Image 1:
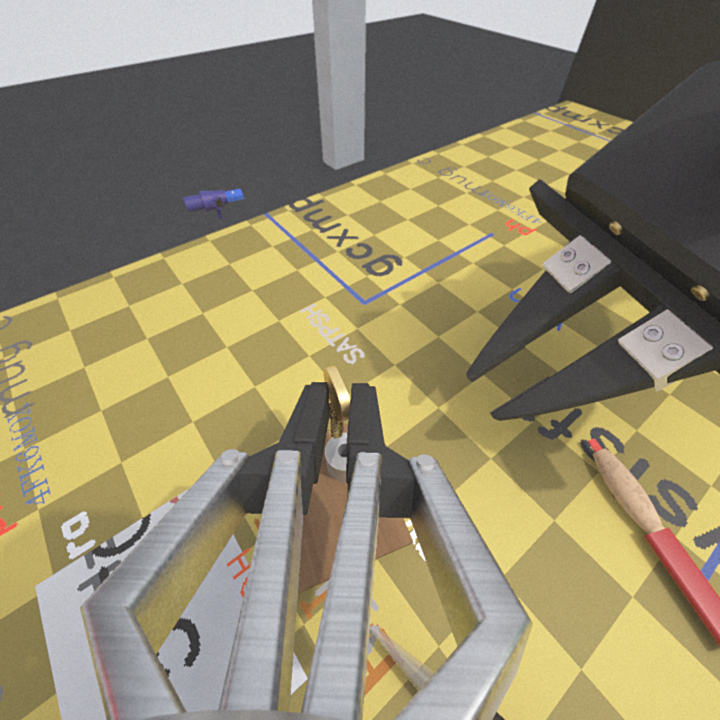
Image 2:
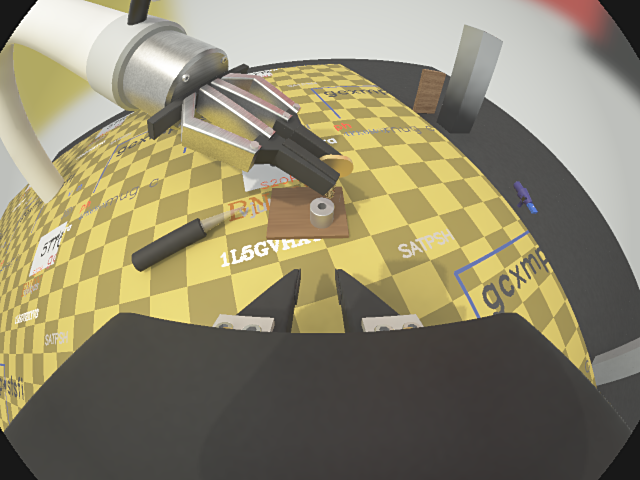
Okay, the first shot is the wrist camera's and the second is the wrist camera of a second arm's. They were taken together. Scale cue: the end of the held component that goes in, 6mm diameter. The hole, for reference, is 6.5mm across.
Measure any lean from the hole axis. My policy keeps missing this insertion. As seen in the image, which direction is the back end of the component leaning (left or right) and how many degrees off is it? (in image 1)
Right, 3.3 degrees
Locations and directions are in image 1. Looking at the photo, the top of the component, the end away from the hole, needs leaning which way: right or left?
left
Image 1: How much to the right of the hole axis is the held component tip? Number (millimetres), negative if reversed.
-3.0
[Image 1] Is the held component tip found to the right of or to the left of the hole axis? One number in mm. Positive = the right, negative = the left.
-3.0
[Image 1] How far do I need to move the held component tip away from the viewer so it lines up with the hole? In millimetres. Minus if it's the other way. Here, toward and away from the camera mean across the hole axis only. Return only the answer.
-4.2
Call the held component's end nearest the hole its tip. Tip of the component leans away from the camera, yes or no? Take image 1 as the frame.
No
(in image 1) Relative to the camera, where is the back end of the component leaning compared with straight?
Away from the camera
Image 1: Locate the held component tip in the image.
[336, 433]
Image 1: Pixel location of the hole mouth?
[345, 450]
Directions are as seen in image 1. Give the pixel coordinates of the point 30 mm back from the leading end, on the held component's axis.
[336, 389]
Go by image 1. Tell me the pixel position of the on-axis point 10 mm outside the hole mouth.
[344, 440]
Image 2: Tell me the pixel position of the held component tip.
[329, 195]
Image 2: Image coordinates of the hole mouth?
[322, 206]
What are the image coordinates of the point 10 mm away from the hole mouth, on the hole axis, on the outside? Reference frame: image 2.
[322, 196]
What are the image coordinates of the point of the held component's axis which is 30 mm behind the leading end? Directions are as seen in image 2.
[335, 163]
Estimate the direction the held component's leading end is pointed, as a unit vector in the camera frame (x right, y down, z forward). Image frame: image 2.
[-0.09, 0.48, 0.87]
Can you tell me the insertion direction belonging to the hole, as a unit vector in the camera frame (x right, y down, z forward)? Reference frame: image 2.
[-0.01, 0.55, 0.84]
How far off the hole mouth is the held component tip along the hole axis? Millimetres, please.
9.2 mm
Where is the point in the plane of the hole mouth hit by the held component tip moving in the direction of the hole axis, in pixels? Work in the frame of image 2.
[328, 204]
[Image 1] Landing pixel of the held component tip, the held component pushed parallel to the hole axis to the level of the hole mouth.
[337, 442]
